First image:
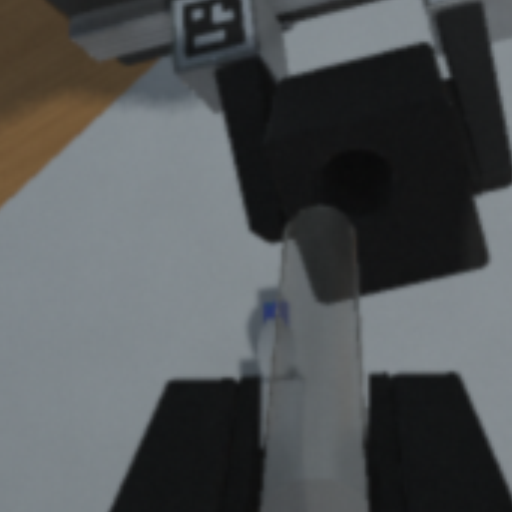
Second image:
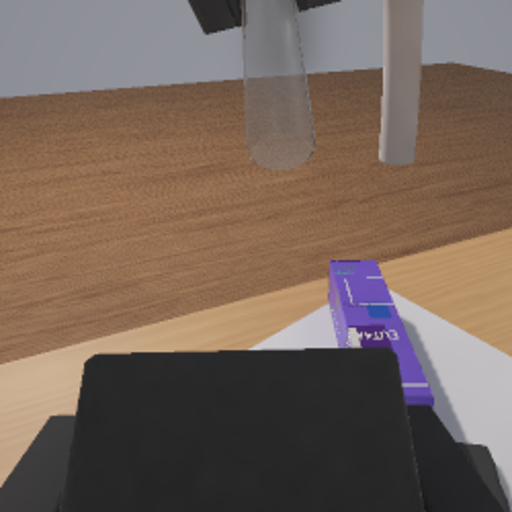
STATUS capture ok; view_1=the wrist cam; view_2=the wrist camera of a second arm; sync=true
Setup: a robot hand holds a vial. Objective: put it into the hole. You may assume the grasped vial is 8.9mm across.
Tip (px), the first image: (319, 233)
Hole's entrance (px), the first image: (358, 186)
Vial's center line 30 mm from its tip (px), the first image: (315, 457)
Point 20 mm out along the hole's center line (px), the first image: (359, 270)
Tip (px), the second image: (281, 153)
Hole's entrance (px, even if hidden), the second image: (264, 371)
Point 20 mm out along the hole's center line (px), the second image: (260, 214)
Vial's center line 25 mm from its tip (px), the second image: (269, 22)
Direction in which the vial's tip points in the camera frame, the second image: [0.06, 0.81, -0.58]
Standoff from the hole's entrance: 24 mm
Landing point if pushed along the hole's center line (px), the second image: (293, 352)
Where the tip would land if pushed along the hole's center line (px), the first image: (325, 138)
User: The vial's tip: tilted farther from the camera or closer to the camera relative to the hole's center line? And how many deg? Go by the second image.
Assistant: Closer, 1 deg
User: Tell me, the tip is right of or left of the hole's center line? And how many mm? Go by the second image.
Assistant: Right, 3 mm
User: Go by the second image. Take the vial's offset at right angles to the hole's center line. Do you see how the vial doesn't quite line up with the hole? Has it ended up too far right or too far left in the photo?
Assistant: It's ended up too far right.
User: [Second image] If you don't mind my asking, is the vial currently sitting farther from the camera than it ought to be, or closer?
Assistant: closer
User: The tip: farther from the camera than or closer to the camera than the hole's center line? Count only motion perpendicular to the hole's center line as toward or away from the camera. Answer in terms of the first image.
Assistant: Closer
